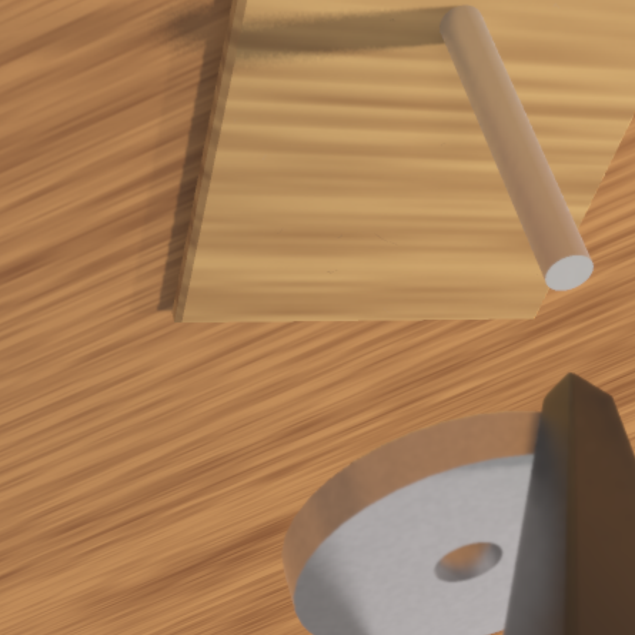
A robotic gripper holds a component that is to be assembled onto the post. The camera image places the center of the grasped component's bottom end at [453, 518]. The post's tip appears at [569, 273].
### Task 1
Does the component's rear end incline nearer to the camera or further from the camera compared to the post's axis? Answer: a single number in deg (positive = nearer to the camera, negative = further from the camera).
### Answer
0.0
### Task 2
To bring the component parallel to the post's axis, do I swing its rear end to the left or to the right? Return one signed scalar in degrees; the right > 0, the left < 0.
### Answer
-0.6
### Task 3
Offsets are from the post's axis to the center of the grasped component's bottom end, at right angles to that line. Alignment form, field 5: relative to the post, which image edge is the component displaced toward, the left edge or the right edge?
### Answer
Left edge
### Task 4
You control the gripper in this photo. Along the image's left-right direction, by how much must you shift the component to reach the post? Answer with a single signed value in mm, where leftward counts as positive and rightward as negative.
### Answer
-21 mm
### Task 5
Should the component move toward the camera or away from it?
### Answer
away
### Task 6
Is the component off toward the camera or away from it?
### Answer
toward
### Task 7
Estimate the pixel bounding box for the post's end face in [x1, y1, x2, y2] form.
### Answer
[545, 255, 593, 290]
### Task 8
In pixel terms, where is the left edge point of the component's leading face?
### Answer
[292, 583]
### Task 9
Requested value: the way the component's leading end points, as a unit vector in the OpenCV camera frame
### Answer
[-0.31, -0.81, 0.49]
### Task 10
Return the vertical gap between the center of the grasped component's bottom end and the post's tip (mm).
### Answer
40 mm
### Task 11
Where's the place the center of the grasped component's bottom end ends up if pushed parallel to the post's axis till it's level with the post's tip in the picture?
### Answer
[349, 211]
